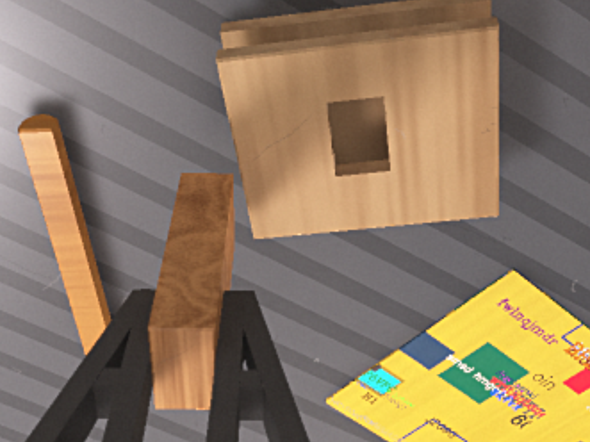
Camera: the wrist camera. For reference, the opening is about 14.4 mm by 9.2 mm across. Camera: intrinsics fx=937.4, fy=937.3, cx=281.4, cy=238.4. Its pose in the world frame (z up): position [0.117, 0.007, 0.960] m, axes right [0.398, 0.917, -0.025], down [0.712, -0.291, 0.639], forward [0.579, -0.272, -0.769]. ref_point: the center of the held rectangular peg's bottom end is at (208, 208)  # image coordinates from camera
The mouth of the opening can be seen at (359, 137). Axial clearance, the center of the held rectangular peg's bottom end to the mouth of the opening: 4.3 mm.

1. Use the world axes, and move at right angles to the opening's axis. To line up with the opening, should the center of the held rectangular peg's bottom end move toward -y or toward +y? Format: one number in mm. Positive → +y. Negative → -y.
27
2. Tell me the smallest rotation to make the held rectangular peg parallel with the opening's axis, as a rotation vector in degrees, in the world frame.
[4, 6, 0]
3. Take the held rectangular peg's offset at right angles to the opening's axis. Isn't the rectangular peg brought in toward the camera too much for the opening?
No
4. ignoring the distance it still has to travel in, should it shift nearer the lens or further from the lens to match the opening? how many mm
nearer the lens, 12 mm
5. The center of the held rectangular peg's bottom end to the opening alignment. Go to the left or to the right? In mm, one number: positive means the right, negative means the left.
24
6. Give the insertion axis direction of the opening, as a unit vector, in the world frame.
[0.00, 0.00, -1.00]
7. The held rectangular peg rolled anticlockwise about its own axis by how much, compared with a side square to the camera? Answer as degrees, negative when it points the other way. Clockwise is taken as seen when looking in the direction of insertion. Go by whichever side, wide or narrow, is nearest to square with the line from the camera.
9
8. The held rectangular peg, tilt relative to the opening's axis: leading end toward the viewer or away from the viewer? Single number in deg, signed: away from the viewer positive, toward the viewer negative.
7
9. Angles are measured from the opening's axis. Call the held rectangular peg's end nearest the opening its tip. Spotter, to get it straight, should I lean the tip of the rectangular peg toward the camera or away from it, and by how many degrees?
Toward the camera, 7°
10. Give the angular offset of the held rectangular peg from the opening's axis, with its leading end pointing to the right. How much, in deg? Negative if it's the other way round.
-1
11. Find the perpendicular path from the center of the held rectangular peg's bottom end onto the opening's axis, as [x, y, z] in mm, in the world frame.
[-0.9, 27.1, 0.0]
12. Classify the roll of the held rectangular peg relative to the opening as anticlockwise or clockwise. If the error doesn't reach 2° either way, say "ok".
Clockwise
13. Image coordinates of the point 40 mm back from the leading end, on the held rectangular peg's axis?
(184, 364)
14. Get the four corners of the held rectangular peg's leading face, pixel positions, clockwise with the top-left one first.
(181, 171), (233, 172), (234, 243), (185, 242)
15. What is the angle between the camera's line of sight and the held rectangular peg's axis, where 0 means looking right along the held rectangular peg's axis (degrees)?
31°
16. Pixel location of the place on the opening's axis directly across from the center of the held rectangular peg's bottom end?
(360, 153)
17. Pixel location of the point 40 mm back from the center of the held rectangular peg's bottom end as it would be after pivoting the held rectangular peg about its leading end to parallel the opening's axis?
(183, 392)
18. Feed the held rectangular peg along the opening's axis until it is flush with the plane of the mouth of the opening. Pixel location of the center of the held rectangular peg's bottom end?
(210, 193)
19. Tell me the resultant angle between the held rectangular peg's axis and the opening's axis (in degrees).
7°
